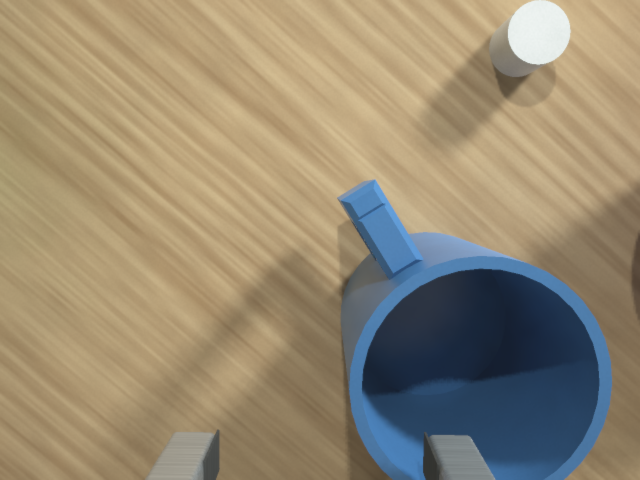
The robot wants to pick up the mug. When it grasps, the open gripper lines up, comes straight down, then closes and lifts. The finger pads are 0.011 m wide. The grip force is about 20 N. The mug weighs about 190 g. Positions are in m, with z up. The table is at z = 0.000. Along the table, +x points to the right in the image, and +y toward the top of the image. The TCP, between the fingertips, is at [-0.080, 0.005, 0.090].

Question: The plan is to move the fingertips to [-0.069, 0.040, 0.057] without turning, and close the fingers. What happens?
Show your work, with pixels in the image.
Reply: Open fingertips: [270, 298] and [440, 300]
Their height above the table: 0.057 m
Way in: clear.
The fingers overlap it by 0.026 m from their tips.
Width at the pads: 0.009 m
Once gripped, the pads press on it head-on.
Weight: about 190 g
Center of mass: [434, 325], 0.029 m horizontally from the middle of where it's gripped
The pads can hold that.
Answer: It's held firmly, and lifts cleanly.
